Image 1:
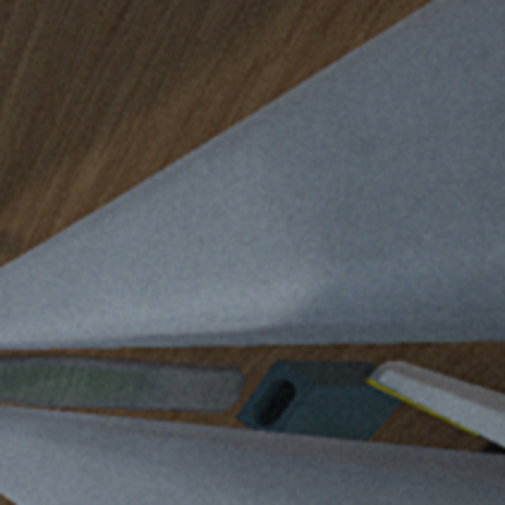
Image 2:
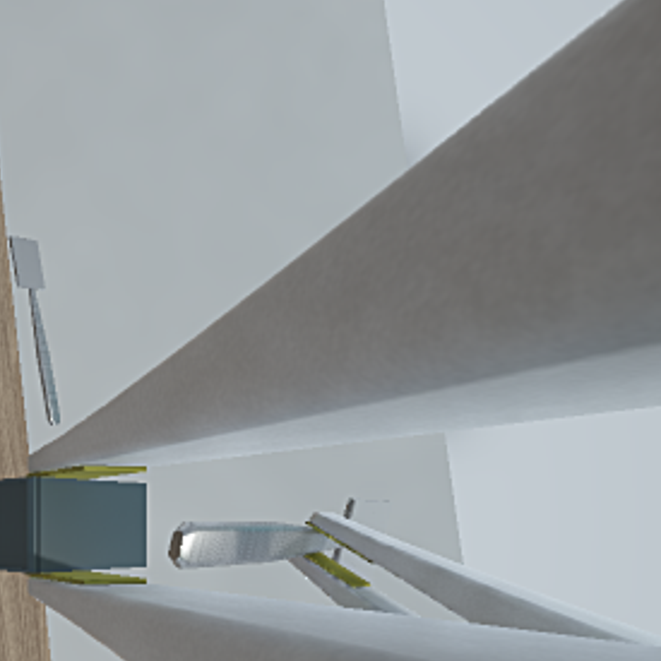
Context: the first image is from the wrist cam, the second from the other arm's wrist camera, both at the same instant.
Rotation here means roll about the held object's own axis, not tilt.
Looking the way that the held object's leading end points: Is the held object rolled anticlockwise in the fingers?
no

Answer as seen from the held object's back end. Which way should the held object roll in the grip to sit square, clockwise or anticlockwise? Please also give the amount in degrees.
anticlockwise, 19.7°

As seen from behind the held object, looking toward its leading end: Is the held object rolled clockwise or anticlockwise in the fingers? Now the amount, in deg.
clockwise, 19.7°
